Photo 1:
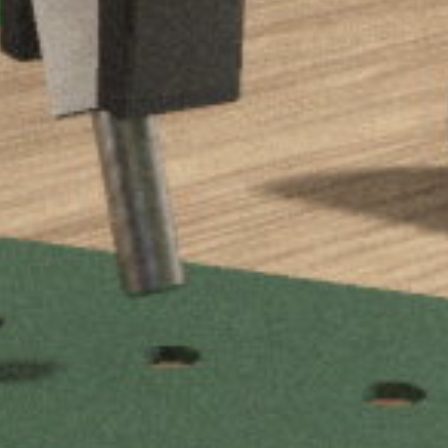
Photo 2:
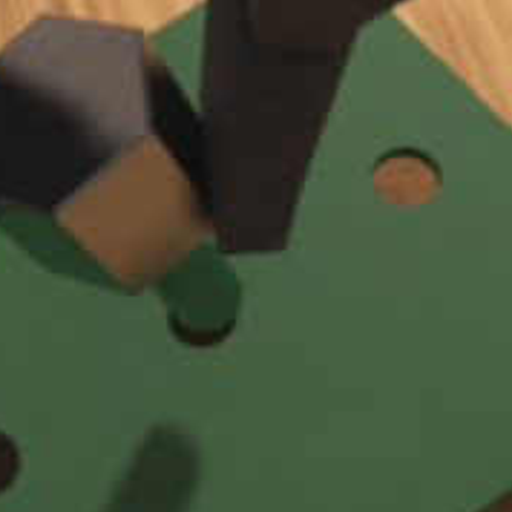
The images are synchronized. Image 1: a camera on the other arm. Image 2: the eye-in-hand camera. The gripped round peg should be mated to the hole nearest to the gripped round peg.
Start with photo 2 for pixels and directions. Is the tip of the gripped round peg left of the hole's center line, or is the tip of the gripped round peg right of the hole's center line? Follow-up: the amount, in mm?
1.3 mm right
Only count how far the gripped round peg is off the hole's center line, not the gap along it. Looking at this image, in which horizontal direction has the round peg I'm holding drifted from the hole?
To the right.
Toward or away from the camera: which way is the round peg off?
Toward the camera
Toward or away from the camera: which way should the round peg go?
Away from the camera
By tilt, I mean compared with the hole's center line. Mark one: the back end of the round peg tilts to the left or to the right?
left
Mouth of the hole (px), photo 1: (169, 356)
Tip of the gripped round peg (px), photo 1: (154, 292)
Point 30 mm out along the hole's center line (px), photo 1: (164, 162)
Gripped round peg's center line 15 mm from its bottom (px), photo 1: (136, 192)
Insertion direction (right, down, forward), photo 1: [0.05, 0.93, 0.37]
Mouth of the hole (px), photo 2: (201, 315)
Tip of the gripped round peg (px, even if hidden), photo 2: (210, 299)
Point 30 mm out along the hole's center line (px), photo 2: (189, 206)
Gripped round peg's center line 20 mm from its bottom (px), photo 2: (154, 233)
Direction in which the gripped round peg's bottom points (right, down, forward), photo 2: [0.37, 0.30, 0.88]
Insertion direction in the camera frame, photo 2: [0.09, 0.36, 0.93]
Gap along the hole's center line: 11.0 mm
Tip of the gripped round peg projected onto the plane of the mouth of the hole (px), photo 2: (213, 333)
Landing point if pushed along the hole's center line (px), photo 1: (156, 363)
